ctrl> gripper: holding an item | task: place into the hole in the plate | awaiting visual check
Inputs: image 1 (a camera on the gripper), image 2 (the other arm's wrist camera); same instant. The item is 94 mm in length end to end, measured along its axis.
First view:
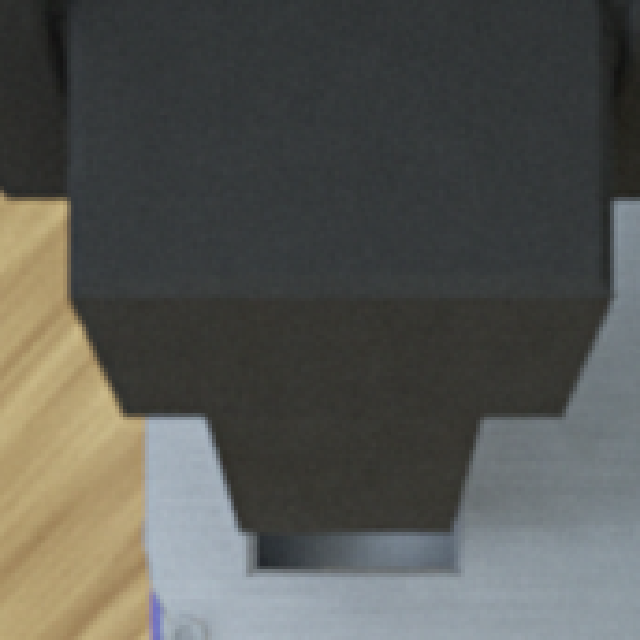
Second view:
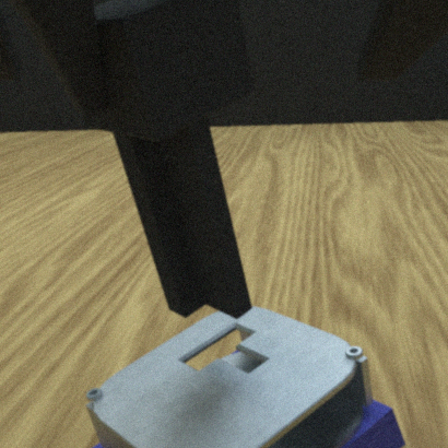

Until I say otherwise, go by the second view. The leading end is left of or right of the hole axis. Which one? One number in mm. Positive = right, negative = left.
0.0
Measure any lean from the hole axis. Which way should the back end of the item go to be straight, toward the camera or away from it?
Away from the camera, by 4°.
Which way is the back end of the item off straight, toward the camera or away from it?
Toward the camera, by 4°.
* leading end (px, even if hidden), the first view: (345, 432)
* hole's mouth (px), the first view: (354, 466)
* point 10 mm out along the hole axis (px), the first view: (349, 449)
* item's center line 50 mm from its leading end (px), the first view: (343, 276)
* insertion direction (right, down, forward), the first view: [0.05, 0.02, 1.00]
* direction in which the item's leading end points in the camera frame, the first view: [0.00, 0.07, 1.00]
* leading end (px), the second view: (220, 305)
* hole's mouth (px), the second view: (231, 352)
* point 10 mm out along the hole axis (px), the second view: (225, 328)
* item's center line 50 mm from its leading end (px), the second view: (182, 162)
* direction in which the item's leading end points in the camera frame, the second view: [0.24, 0.82, 0.53]
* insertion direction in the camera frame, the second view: [0.23, 0.85, 0.47]
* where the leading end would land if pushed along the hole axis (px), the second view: (231, 352)
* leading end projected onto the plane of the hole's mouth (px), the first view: (354, 466)
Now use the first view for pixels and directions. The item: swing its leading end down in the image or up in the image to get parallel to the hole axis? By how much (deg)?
up, 3 degrees
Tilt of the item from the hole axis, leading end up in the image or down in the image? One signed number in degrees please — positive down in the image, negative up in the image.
3
